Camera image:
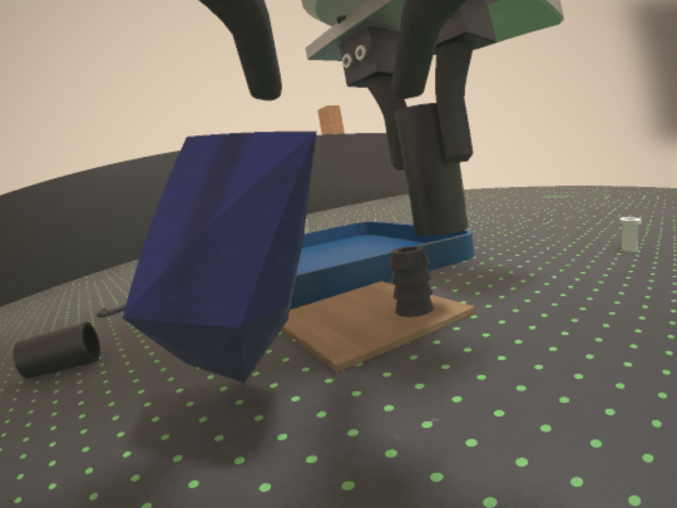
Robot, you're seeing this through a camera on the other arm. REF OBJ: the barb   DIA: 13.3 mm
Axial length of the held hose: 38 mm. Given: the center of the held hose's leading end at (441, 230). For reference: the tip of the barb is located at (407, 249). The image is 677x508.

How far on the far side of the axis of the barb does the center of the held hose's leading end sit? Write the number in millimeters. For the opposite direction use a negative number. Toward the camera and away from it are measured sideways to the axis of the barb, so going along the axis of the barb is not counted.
-1.7
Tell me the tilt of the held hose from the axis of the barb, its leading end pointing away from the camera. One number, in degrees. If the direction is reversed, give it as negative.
0.9
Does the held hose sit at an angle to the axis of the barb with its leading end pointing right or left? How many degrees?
Right, 0.9°
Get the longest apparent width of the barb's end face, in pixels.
32 px
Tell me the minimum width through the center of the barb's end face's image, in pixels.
6 px
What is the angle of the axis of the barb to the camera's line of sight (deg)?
79.0°
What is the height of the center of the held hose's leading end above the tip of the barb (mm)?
5.3 mm
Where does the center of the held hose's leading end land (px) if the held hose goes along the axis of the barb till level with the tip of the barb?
(443, 246)
